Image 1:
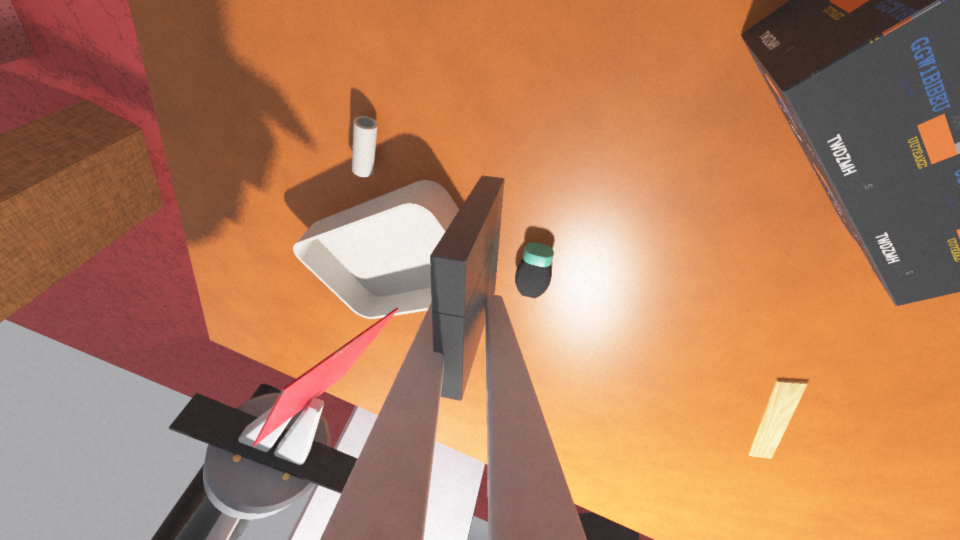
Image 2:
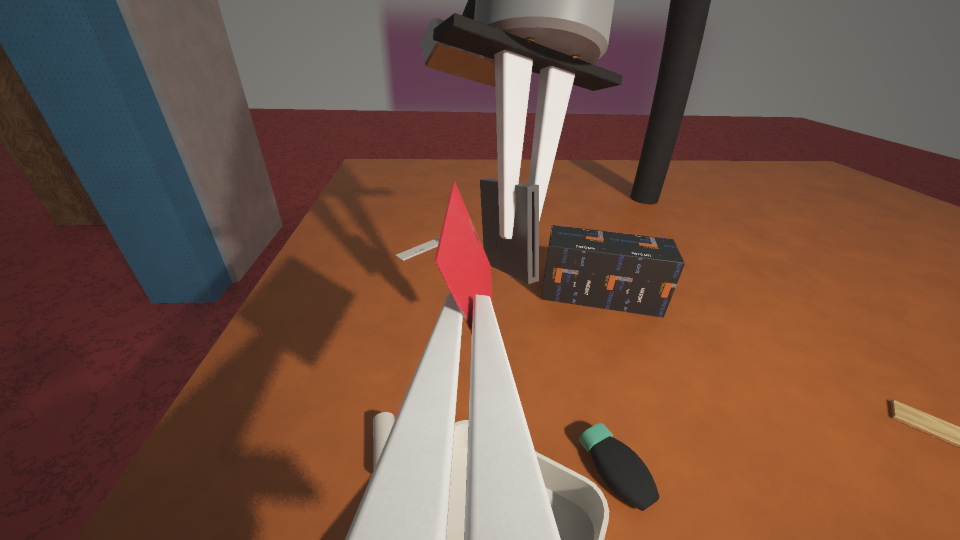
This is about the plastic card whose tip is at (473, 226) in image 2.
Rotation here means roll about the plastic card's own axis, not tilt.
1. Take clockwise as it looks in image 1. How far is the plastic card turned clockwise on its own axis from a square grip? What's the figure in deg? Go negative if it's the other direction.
25

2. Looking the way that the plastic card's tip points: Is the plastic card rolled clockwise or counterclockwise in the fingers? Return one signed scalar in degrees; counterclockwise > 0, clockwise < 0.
25
